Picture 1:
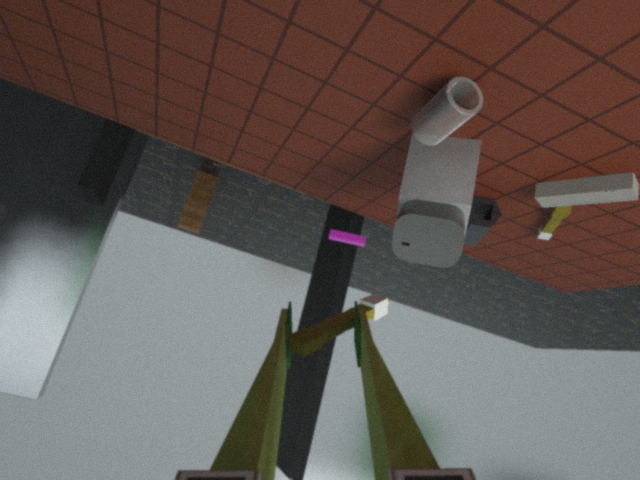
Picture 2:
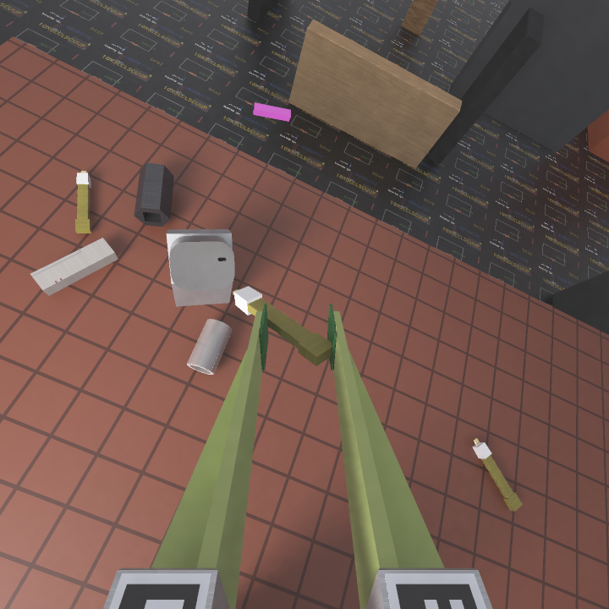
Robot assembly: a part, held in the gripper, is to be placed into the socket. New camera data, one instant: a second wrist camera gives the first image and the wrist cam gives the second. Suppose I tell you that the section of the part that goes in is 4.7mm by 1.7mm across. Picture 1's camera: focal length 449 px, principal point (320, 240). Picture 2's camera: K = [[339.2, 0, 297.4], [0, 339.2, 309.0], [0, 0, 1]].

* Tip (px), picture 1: (386, 300)
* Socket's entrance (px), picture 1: (405, 243)
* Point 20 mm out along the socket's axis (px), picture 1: (400, 261)
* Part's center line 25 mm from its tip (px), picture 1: (353, 316)
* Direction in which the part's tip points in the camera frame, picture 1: [0.68, -0.19, 0.71]
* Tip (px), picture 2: (235, 291)
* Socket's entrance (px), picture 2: (222, 259)
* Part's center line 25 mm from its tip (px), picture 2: (268, 314)
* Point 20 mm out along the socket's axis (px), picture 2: (225, 267)
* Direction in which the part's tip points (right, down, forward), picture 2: [-0.68, -0.44, 0.59]
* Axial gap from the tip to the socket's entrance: 59.7 mm
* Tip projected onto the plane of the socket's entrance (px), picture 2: (223, 261)
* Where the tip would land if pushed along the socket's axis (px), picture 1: (404, 241)
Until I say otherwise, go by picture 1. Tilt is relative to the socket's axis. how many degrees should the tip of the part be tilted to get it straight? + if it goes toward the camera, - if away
+7°
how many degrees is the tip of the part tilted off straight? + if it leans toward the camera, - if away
-7°
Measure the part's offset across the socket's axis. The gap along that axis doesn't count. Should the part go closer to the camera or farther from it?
Farther
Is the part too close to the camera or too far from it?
Too close
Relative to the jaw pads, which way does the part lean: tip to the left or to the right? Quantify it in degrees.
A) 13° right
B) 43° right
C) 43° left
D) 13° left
B
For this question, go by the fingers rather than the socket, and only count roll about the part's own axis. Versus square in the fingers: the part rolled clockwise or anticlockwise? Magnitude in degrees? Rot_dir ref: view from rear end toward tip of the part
Can't tell exactly from this view: probably between 24° clockwise and 8° anticlockwise. I'd look again from closer, or from another side.
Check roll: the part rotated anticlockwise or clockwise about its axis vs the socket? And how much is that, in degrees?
Unclear from this view: probably between 2° clockwise and 31° anticlockwise. I'd look again from closer, or from another side.
